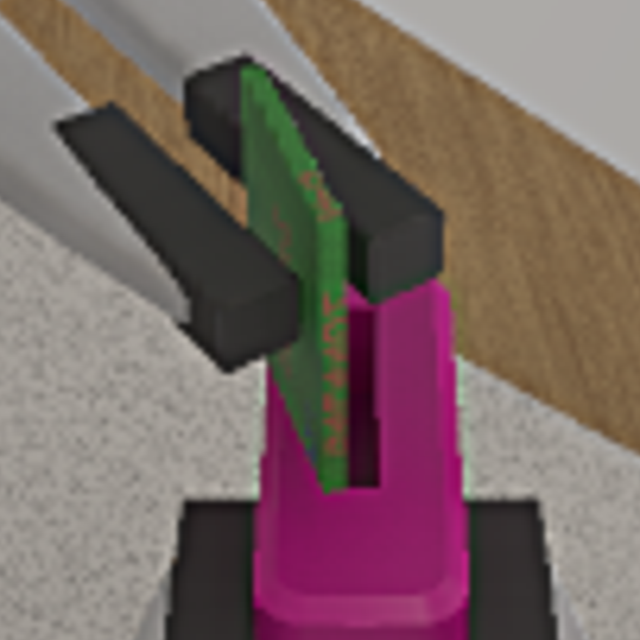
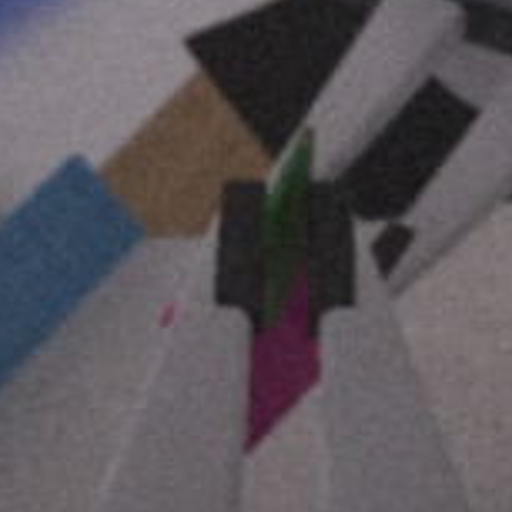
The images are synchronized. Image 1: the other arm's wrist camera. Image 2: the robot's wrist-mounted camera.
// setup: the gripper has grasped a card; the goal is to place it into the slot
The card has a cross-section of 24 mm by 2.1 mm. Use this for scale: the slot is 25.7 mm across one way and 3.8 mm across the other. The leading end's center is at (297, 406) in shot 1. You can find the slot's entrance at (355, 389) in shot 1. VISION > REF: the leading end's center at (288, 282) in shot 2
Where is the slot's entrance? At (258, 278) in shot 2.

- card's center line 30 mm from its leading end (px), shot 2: (290, 172)
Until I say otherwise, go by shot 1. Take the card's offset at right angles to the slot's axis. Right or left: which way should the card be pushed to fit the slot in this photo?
It should be pushed to the right.
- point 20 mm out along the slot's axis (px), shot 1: (354, 230)
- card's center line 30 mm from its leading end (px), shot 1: (289, 156)
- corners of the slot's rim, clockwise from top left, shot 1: (337, 303), (374, 303), (375, 484), (334, 484)
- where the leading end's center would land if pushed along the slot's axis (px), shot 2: (288, 283)
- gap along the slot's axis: 0 mm
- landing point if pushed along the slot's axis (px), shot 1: (297, 407)
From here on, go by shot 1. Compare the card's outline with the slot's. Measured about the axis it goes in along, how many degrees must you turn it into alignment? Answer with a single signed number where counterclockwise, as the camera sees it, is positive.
-19 degrees
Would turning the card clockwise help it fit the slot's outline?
Yes.
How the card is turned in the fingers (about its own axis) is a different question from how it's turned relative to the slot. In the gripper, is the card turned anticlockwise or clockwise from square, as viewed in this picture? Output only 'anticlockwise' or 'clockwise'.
clockwise
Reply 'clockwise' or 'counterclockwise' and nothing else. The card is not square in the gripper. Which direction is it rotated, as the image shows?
clockwise
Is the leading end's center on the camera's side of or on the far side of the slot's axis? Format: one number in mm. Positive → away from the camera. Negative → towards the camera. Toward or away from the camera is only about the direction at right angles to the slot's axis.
-2
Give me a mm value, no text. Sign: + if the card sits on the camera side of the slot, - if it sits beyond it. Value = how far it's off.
2
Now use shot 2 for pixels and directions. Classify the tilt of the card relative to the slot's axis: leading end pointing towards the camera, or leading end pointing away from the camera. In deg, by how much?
0°
